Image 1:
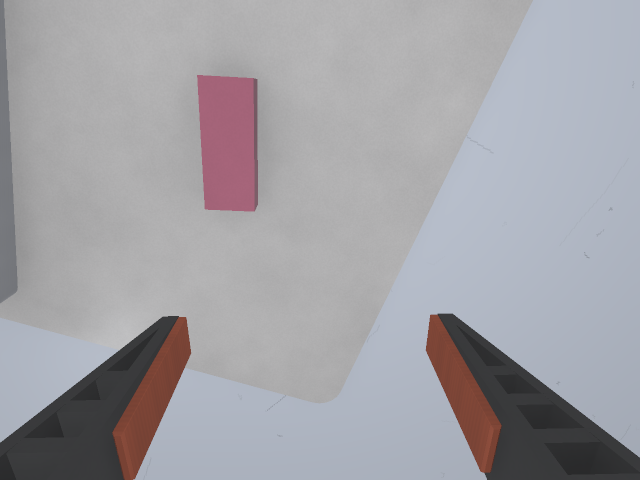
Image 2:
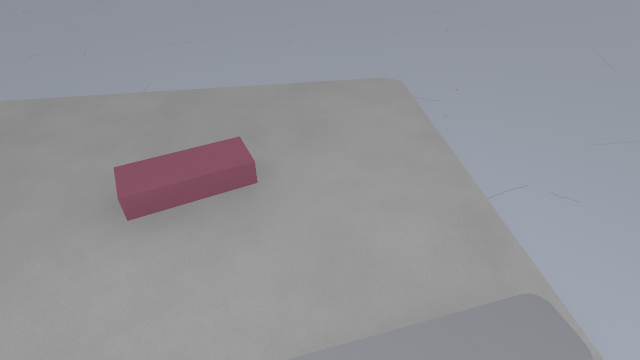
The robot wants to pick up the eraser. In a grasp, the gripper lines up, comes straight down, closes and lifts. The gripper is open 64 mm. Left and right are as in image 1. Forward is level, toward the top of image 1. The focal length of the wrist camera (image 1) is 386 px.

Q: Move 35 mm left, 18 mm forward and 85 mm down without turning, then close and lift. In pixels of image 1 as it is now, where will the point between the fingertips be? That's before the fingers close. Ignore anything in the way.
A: (232, 192)

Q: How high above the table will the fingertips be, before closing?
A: 2 mm

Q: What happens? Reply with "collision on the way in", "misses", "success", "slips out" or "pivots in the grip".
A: success
